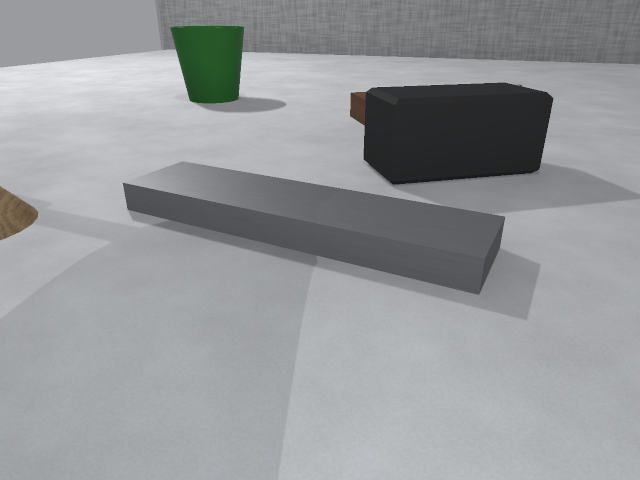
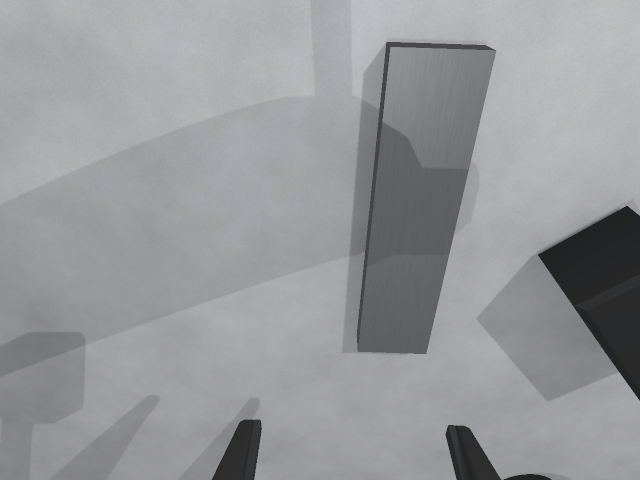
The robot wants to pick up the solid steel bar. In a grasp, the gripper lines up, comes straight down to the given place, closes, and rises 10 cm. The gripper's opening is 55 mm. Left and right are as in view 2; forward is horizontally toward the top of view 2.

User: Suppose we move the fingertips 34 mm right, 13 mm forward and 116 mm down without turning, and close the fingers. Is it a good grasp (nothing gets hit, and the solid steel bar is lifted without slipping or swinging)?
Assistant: Yes.

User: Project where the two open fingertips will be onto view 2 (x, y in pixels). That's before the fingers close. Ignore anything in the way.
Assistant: (357, 204) and (465, 206)

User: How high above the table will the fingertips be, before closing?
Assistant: 7 mm

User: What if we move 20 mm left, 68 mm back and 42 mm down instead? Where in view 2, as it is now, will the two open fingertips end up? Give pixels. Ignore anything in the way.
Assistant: (242, 429) and (359, 433)

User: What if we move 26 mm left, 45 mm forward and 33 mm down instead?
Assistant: (181, 235) and (360, 239)

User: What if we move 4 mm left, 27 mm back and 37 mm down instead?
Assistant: (269, 382) and (404, 385)
